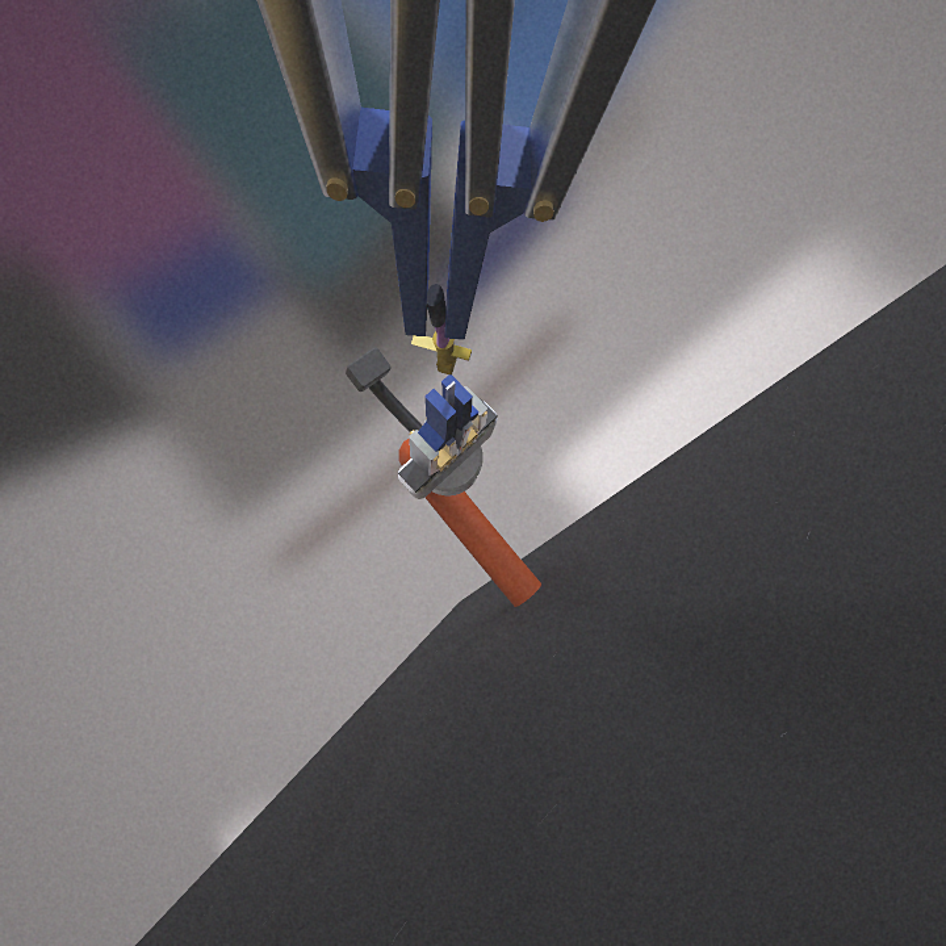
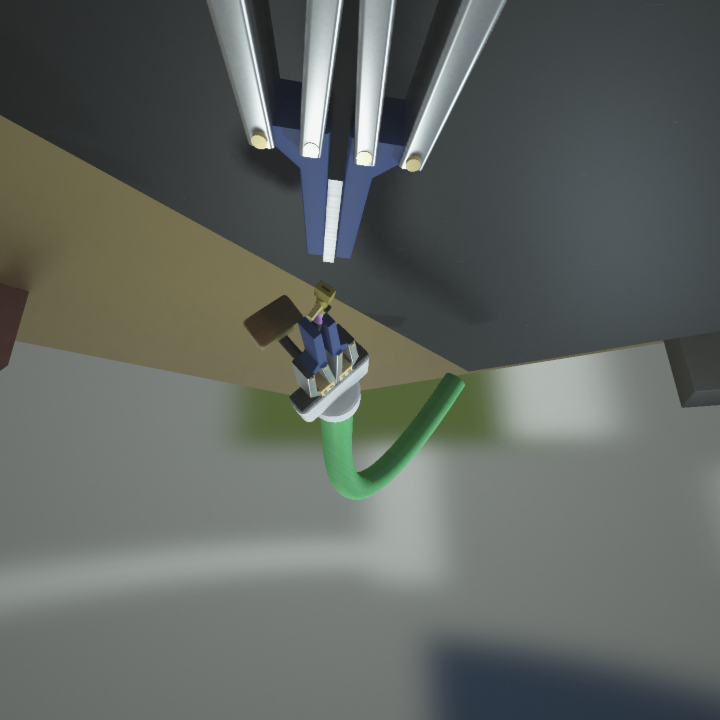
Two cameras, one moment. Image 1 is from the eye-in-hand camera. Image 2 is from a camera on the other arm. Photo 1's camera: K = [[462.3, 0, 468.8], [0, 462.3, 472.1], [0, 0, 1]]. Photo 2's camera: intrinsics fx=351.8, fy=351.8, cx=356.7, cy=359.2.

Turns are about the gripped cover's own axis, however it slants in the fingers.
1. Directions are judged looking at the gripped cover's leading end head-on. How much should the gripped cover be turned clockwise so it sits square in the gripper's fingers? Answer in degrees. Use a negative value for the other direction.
14

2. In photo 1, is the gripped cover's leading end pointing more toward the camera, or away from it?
away

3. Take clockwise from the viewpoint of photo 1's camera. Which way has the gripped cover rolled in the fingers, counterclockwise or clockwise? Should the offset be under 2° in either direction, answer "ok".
clockwise

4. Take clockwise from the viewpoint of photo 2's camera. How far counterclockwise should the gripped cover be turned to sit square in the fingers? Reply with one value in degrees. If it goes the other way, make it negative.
-14

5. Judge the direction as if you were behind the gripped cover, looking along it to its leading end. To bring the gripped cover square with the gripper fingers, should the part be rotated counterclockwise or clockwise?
counterclockwise
